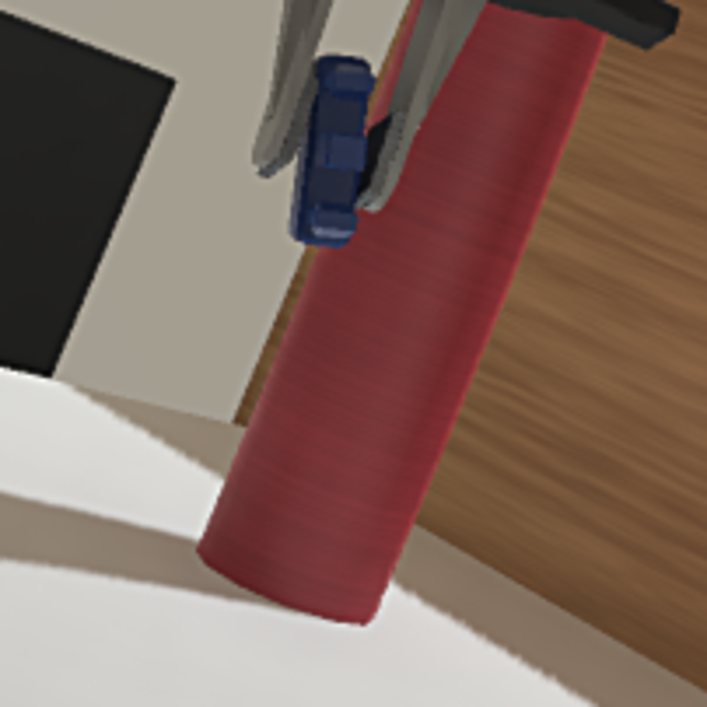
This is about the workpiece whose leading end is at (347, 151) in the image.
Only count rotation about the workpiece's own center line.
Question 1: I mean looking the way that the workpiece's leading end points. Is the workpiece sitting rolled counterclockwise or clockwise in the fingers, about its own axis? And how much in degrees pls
Clockwise, 15.0 degrees

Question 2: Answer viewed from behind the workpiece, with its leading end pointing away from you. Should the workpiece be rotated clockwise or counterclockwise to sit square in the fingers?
Counterclockwise

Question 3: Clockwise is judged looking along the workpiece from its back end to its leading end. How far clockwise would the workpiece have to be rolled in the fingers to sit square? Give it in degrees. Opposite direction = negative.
-15.0

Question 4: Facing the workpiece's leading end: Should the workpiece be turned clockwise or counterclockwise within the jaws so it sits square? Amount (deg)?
Clockwise, 15.0 degrees
